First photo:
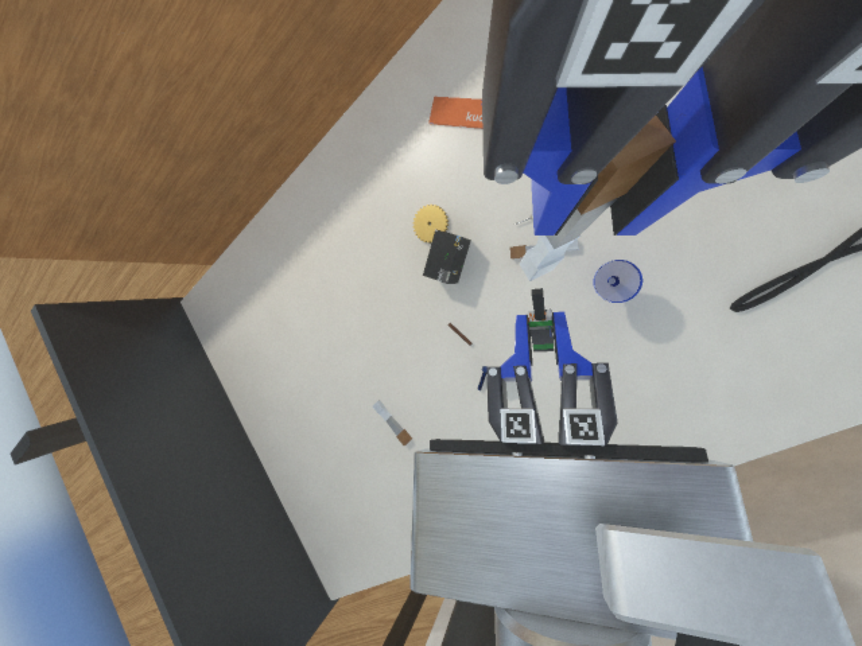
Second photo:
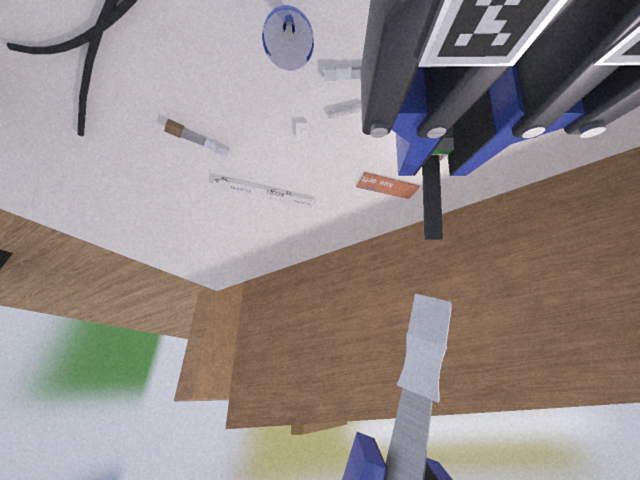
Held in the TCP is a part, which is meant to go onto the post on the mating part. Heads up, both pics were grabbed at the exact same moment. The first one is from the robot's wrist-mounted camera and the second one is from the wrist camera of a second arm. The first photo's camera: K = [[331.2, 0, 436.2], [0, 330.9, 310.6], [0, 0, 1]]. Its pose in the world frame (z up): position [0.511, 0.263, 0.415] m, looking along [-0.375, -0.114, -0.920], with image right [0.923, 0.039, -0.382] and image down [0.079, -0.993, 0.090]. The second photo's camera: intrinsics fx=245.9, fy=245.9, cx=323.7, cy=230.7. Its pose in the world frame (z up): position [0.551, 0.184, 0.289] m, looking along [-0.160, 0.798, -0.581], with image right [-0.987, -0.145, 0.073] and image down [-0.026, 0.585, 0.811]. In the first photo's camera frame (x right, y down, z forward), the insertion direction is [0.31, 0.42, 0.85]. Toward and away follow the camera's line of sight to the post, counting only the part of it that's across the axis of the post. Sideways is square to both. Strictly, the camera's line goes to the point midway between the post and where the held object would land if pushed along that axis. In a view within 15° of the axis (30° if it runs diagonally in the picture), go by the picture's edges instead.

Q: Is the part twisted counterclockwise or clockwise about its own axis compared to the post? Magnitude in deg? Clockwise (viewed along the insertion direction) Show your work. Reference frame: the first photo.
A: Across its leading end, its midline runs from (530, 257) to (541, 275)
Matched to the post, that would run from (535, 256) to (536, 276)
So it's rolled about 27° counterclockwise
=> Counterclockwise, 27 degrees

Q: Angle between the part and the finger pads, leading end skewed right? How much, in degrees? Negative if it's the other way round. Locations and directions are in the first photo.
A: 0

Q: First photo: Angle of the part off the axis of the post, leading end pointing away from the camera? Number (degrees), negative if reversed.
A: 13

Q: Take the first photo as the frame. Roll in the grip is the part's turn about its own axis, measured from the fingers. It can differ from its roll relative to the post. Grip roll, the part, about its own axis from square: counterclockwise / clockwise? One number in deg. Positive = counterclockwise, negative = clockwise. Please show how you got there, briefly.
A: Across its leading end, its midline runs from (530, 257) to (541, 275)
Square in the fingers, that would run from (535, 256) to (536, 276)
So it's rolled about 27° counterclockwise
=> 27

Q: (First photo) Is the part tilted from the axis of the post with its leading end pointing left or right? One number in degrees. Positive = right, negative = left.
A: -17

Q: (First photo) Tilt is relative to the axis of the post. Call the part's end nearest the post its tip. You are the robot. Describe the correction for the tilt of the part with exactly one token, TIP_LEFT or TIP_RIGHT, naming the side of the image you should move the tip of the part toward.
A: TIP_RIGHT
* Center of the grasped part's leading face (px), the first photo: (536, 266)
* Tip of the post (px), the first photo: (537, 291)
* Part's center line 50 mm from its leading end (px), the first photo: (580, 208)
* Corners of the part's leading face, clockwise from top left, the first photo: (518, 263), (542, 251), (553, 269), (529, 281)
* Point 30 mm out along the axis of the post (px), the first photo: (533, 258)
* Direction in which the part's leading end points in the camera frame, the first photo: [0.03, 0.22, 0.98]
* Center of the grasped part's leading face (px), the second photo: (433, 300)
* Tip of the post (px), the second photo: (433, 239)
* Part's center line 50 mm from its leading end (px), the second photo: (407, 456)
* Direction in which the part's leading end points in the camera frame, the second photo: [0.30, -0.90, 0.31]
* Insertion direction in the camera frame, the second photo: [0.01, -0.99, 0.11]
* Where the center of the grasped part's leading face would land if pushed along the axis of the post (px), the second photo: (431, 239)
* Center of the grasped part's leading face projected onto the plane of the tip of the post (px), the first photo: (538, 290)
